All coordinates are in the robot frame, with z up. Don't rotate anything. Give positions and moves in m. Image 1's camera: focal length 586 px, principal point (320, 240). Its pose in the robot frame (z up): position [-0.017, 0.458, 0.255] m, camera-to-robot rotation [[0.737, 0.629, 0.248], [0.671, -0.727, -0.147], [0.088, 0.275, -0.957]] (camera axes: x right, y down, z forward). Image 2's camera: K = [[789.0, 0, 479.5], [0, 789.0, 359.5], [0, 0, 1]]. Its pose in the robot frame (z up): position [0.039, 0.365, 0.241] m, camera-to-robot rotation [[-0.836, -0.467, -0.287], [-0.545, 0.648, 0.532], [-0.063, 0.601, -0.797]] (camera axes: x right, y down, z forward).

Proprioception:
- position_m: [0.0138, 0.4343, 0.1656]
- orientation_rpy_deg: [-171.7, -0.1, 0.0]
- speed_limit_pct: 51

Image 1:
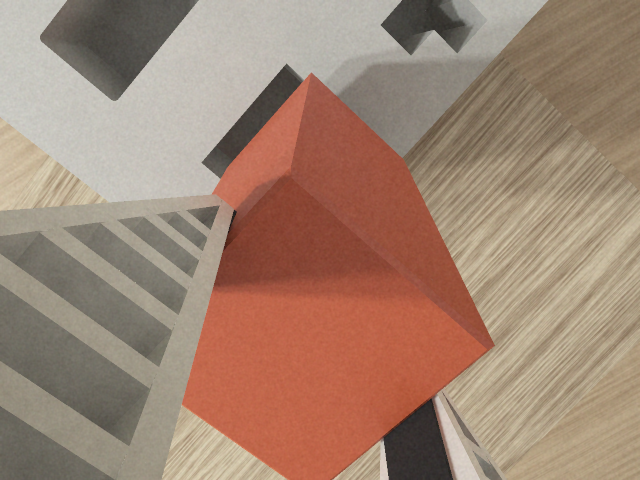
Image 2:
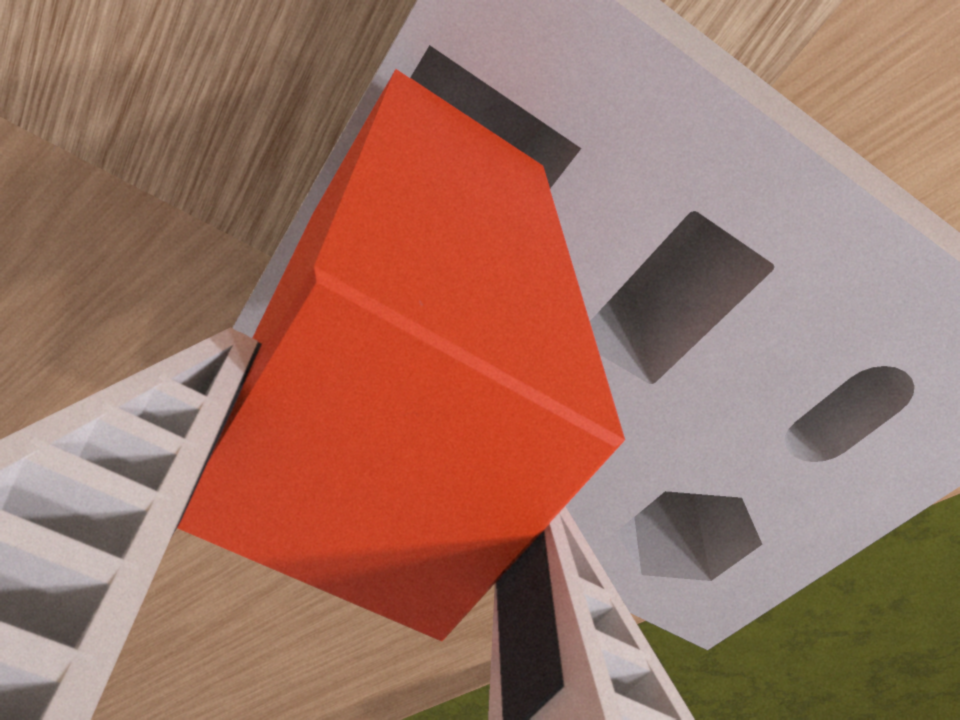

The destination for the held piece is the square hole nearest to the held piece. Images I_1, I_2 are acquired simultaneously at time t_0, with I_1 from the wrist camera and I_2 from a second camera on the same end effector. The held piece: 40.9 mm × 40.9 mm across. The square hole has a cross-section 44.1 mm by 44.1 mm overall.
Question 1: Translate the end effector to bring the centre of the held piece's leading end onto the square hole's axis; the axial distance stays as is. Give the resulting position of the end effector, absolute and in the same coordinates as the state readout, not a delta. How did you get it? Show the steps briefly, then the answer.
Now at [0.0138, 0.4343, 0.1656]
Move by [-0.0056, -0.0047, 0.0000]
x: 0.0138 - 0.0056 = 0.0082
y: 0.4343 - 0.0047 = 0.4296
z: 0.1656 + 0.0000 = 0.1656
Answer: [0.0082, 0.4296, 0.1656]
